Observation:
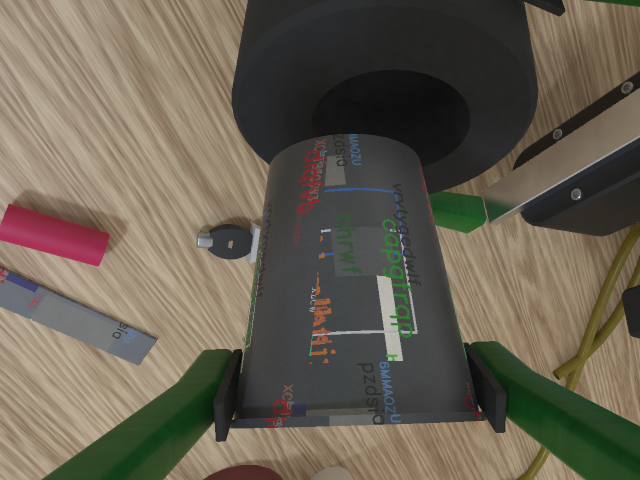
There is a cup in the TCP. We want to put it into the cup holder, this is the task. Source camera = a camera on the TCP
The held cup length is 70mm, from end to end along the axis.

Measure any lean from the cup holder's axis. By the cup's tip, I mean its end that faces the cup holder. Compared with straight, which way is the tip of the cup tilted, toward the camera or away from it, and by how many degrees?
Toward the camera, 10°

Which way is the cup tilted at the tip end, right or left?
Left

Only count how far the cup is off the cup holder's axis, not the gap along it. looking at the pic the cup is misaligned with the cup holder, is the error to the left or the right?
to the left

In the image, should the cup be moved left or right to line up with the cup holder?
Right

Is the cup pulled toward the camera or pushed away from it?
pushed
